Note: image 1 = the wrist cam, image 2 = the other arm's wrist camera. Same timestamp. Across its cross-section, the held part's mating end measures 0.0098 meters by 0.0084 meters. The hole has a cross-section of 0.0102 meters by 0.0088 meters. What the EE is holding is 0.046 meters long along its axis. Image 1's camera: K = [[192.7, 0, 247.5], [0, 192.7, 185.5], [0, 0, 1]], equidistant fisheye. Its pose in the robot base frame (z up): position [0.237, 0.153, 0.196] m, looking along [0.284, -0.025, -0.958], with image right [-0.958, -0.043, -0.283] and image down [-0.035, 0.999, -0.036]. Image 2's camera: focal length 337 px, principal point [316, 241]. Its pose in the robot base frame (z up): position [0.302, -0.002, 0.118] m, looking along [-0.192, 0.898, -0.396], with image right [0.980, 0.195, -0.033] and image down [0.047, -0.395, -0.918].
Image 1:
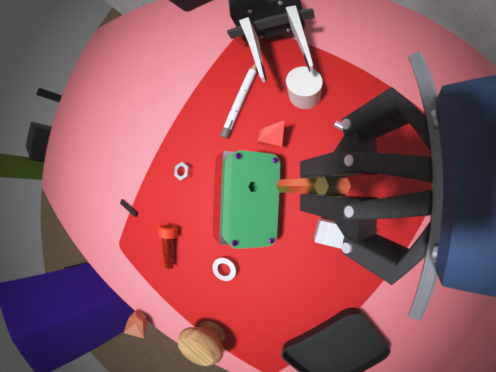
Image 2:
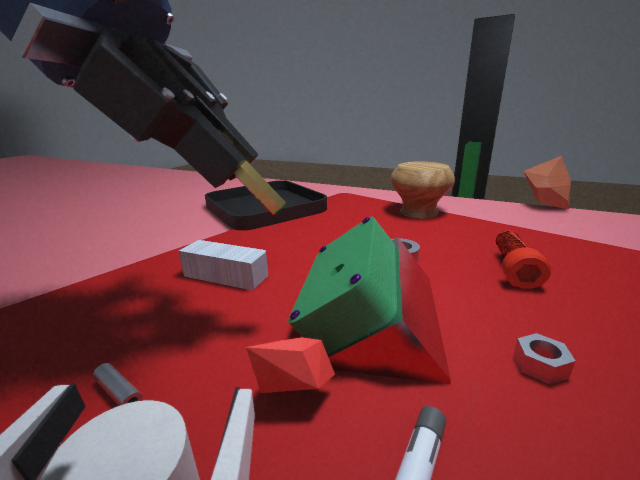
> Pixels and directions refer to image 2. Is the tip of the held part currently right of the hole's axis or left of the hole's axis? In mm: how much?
Left, 2.8 mm

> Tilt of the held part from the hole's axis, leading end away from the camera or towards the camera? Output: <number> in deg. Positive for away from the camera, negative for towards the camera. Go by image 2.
-2.0

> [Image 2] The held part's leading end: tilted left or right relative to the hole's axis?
Right
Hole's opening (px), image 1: [253, 186]
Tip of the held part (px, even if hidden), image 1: [281, 186]
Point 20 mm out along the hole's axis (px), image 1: [263, 186]
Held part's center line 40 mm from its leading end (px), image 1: [326, 186]
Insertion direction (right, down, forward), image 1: [-0.36, 0.01, 0.93]
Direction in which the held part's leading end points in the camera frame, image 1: [-0.43, 0.00, 0.90]
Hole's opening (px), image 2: [337, 269]
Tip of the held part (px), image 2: [279, 209]
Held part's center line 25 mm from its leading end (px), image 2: [243, 171]
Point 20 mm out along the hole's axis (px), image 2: [312, 240]
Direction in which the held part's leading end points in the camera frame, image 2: [0.68, 0.72, 0.16]
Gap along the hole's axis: 42.2 mm
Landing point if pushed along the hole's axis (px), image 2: [332, 272]
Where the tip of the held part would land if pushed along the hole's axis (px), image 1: [256, 186]

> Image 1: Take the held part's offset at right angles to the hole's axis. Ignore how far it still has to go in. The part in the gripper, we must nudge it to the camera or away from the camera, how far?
To the camera, 2.9 mm.

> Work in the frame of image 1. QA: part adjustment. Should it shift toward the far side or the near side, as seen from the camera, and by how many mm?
Near side, 2.9 mm
